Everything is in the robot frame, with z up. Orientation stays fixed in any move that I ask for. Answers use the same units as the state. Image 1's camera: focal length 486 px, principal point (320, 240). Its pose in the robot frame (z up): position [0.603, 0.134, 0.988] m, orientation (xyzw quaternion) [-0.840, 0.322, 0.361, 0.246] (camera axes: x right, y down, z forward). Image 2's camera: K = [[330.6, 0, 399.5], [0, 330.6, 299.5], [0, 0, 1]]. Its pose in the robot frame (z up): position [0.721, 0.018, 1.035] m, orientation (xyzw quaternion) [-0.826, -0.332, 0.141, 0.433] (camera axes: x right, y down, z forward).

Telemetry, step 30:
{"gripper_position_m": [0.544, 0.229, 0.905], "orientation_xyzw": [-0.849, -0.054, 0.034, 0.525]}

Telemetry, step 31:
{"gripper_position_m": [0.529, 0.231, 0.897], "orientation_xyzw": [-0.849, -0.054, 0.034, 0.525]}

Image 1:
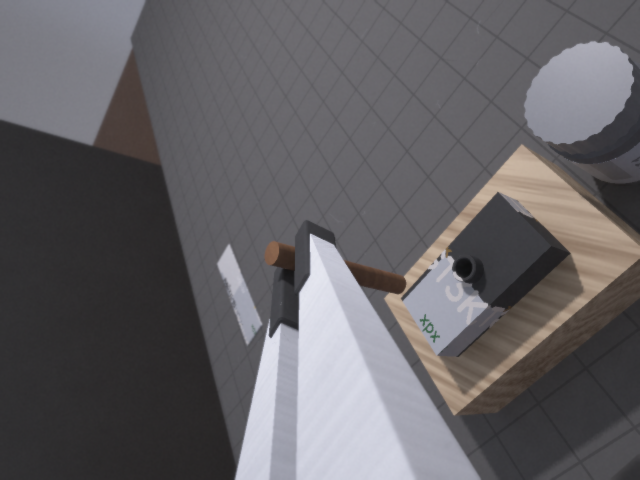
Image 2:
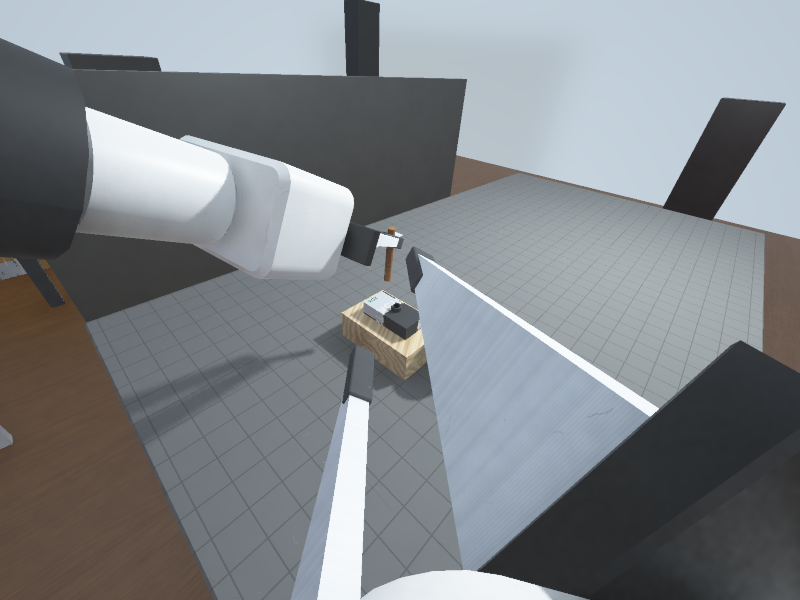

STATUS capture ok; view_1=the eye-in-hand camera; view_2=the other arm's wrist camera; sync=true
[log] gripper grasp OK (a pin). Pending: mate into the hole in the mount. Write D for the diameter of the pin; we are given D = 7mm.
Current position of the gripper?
[0.529, 0.231, 0.897]

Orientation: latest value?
[-0.849, -0.054, 0.034, 0.525]
